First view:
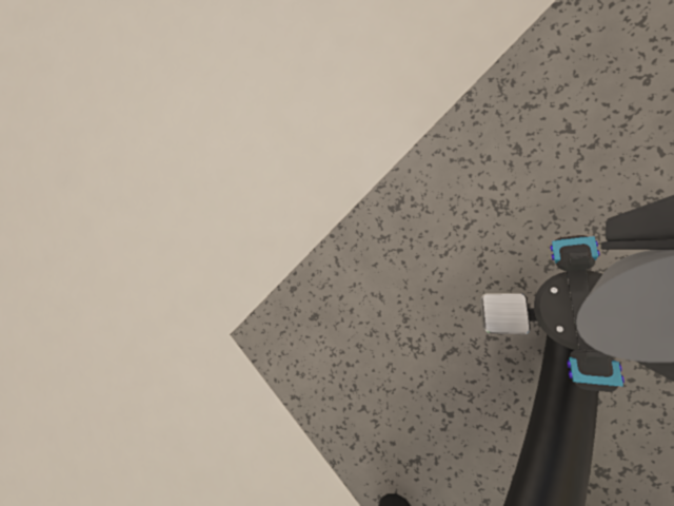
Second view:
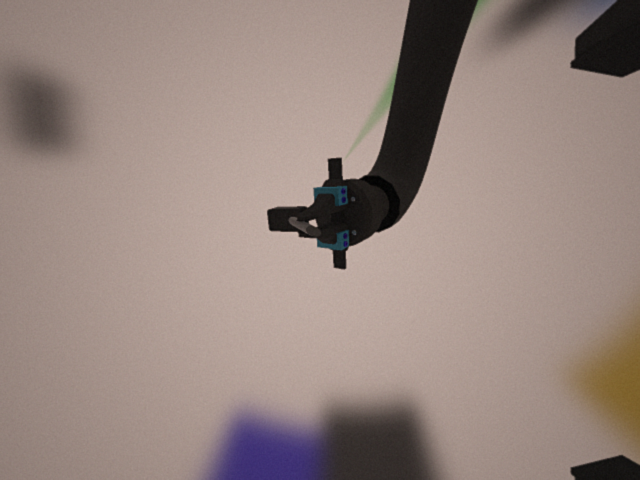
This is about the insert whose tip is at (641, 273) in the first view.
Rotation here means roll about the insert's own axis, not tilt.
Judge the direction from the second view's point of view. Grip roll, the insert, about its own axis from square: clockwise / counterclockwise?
clockwise

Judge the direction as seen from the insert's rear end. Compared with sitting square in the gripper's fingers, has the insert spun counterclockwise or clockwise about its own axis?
counterclockwise

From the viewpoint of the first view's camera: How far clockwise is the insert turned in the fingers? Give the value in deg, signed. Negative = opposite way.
-30

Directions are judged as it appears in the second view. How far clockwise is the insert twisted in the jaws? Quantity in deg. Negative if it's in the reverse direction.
30
